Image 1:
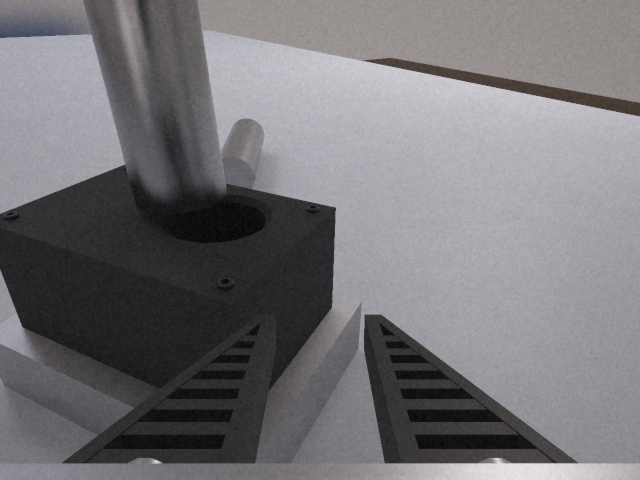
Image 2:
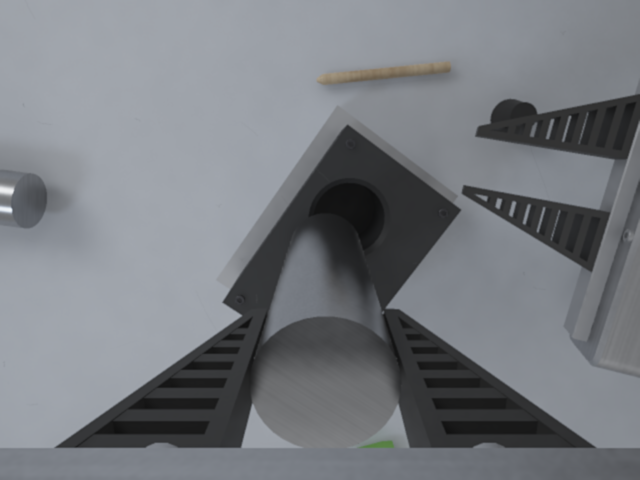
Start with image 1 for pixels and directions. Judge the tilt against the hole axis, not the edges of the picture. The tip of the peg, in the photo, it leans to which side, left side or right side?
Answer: right
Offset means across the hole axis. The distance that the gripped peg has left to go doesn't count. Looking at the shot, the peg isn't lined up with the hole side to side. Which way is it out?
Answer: Left
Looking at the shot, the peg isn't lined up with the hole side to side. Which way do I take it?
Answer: Right
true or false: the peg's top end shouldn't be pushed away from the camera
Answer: true
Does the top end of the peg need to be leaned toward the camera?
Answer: Yes
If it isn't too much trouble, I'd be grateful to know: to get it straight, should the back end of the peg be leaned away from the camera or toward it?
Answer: Toward
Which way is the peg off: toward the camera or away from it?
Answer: Away from the camera, 10.9 mm.
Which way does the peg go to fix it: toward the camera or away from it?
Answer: Toward the camera, 10.9 mm.
